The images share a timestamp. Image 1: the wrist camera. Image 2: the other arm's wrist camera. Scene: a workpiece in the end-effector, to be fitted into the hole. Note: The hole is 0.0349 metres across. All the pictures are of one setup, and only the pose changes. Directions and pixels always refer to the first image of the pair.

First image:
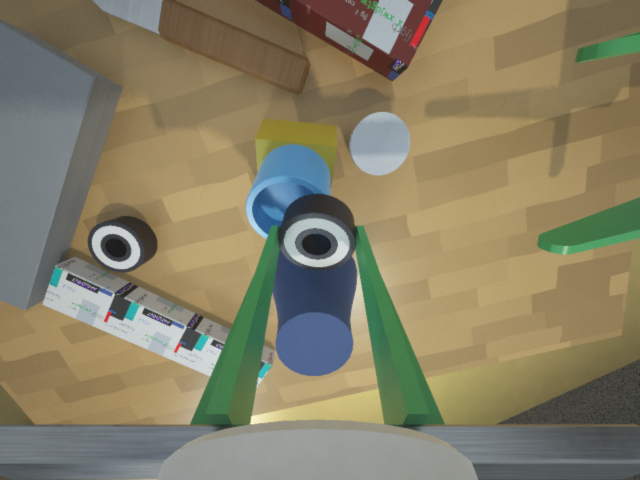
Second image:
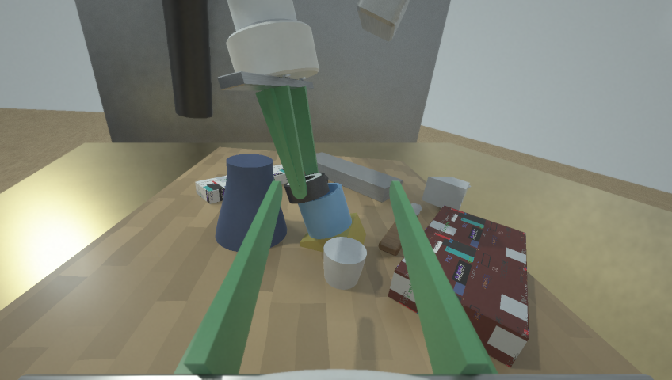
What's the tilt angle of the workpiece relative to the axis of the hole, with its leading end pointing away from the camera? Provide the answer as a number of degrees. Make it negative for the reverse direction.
0

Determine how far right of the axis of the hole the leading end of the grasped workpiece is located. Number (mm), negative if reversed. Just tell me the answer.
14.8

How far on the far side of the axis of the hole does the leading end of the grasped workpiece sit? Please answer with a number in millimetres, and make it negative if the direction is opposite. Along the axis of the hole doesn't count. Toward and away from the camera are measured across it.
1.9

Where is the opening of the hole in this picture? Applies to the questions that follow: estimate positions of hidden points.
(288, 214)

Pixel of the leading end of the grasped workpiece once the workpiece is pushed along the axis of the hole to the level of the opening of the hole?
(318, 221)

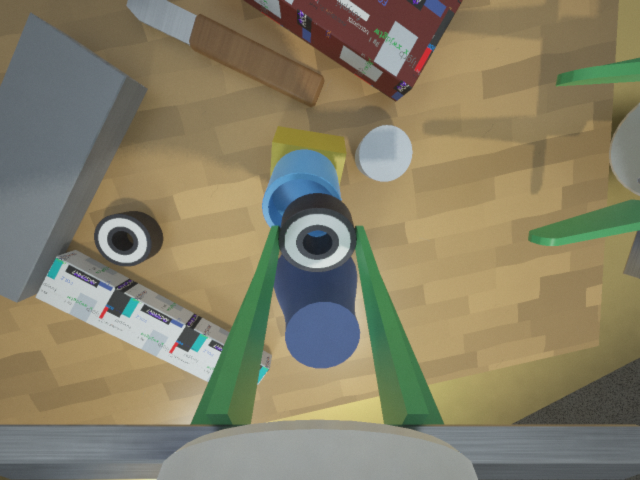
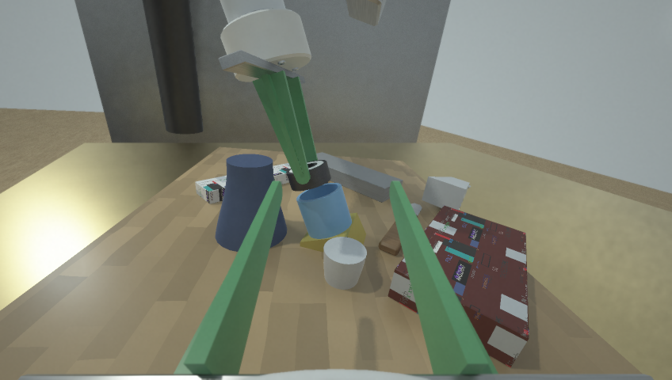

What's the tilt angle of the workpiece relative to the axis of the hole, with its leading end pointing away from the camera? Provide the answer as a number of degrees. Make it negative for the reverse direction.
2

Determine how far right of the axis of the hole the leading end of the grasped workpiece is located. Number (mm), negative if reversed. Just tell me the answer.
7.6

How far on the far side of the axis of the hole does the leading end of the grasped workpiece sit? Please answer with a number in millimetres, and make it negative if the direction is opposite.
1.2

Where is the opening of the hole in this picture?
(302, 211)

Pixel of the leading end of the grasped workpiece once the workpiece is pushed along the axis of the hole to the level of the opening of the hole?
(317, 213)

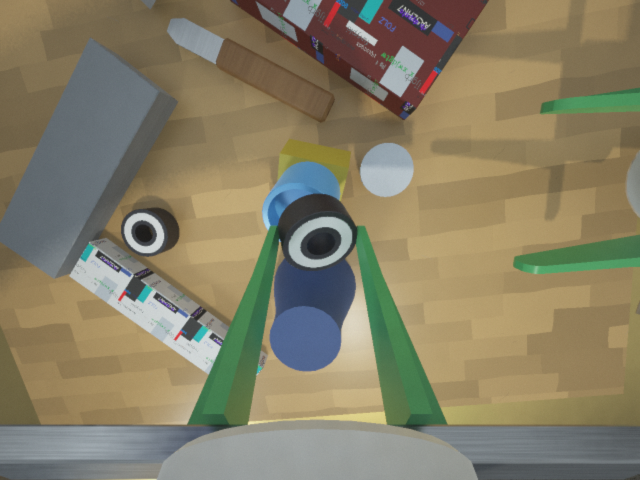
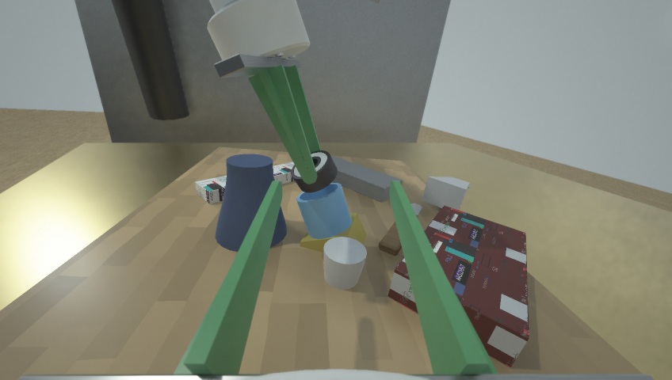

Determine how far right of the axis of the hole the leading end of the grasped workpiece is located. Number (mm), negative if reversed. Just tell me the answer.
8.1

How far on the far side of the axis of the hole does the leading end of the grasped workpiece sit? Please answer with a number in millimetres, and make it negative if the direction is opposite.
-8.8

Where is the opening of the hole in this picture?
(298, 218)

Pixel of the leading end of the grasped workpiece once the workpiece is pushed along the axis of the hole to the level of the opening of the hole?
(317, 210)
